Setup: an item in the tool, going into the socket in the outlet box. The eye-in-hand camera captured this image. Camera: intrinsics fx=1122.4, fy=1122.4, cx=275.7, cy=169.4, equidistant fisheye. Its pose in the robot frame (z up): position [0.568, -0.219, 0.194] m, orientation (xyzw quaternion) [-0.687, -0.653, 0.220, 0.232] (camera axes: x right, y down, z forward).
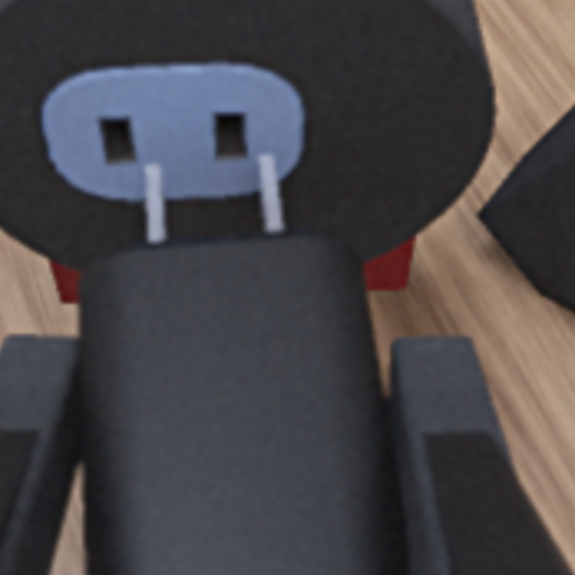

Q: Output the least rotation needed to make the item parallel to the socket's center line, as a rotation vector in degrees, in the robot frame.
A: [0, 0, -3]
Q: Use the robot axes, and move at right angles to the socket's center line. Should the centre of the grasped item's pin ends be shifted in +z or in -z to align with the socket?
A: +z
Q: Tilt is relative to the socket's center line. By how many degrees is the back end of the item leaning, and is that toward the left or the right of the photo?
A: 3°, toward the right.
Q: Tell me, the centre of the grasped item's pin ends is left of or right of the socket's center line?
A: right
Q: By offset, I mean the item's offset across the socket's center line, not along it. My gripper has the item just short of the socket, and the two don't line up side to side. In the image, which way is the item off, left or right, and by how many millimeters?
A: Right, 4.1 mm
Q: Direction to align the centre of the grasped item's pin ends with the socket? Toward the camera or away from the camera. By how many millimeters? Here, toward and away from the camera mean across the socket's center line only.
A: 3.6 mm toward
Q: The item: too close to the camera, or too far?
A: Too far
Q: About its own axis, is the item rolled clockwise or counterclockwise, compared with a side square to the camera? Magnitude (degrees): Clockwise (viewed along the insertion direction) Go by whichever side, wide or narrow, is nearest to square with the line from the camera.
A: 0°
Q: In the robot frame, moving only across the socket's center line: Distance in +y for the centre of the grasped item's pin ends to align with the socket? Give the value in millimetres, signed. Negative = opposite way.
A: -3.9
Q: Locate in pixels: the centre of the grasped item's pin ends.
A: (210, 174)
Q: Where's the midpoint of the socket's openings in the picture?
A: (174, 138)
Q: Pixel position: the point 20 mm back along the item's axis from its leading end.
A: (224, 327)
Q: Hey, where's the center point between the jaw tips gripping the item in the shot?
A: (237, 384)
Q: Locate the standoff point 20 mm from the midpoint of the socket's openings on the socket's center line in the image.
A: (173, 291)
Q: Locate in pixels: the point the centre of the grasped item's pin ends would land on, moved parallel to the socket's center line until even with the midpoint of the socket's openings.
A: (210, 158)
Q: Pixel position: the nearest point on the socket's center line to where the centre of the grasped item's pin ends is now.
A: (173, 155)
